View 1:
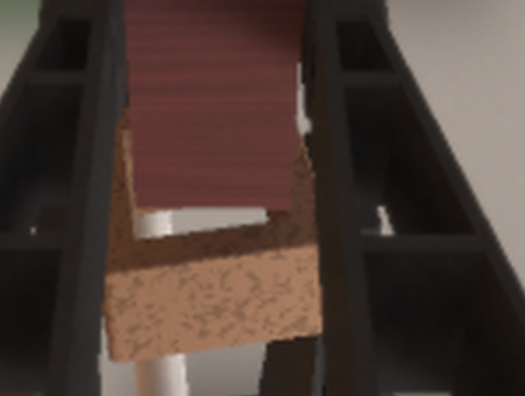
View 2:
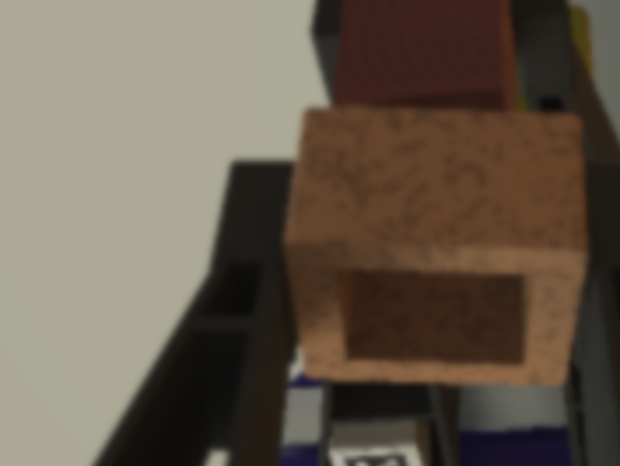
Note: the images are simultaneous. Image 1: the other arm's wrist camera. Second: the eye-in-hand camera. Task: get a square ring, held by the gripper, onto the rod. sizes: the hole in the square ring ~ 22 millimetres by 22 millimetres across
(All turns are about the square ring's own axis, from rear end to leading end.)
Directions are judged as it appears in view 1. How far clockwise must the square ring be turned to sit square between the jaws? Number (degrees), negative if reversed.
0
